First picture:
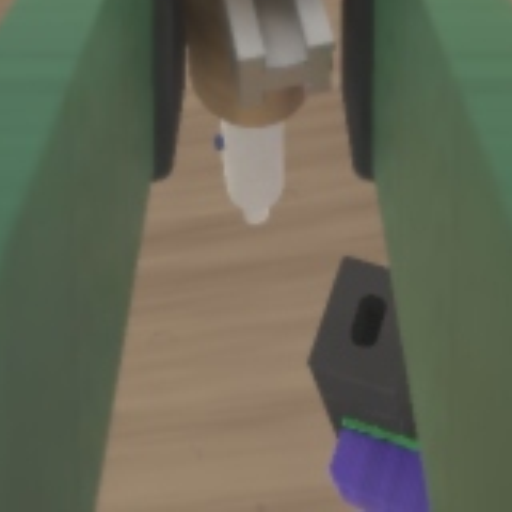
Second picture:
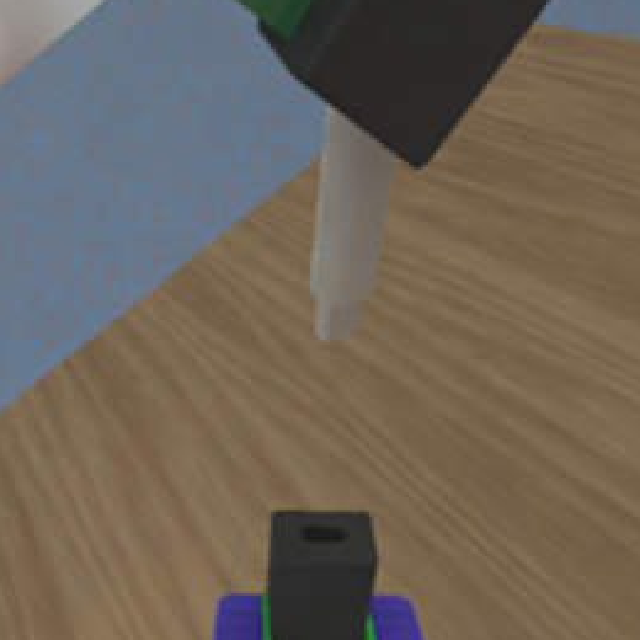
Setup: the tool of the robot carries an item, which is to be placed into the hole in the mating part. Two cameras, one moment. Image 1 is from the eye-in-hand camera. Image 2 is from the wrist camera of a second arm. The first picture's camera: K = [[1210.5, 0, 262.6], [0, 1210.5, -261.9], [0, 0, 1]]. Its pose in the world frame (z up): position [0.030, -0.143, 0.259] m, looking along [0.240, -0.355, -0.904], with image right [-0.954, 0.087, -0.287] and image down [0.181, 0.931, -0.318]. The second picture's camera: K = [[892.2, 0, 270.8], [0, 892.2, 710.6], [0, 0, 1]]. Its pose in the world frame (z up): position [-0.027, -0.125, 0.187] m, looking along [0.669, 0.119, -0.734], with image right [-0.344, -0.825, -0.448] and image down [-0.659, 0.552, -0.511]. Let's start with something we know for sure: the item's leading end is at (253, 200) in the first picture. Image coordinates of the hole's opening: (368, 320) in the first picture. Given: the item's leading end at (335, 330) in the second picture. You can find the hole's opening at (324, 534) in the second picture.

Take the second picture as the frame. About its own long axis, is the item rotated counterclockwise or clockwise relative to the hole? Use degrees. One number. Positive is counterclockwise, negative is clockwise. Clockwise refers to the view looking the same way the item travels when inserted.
33
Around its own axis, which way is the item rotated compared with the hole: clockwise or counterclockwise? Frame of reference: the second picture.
Counterclockwise
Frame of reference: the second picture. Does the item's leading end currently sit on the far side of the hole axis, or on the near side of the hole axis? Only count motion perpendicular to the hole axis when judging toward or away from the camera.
Far side
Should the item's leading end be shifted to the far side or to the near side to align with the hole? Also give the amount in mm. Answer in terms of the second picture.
Near side, 9.5 mm
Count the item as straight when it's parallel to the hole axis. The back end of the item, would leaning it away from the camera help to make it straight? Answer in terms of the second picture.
Yes
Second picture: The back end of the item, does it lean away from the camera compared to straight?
No
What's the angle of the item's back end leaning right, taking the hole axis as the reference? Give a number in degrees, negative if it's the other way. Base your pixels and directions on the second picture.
2
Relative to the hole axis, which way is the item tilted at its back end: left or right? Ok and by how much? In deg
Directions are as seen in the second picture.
Right, 2 degrees
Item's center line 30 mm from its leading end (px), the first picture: (250, 48)
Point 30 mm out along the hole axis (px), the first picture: (327, 184)
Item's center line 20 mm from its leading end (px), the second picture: (360, 156)
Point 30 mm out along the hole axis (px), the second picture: (351, 304)
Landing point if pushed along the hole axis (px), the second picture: (318, 488)
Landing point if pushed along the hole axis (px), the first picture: (289, 296)
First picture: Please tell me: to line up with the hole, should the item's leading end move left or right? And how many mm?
Right, 7.6 mm
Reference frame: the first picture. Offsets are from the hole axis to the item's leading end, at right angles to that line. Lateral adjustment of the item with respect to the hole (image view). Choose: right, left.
Right
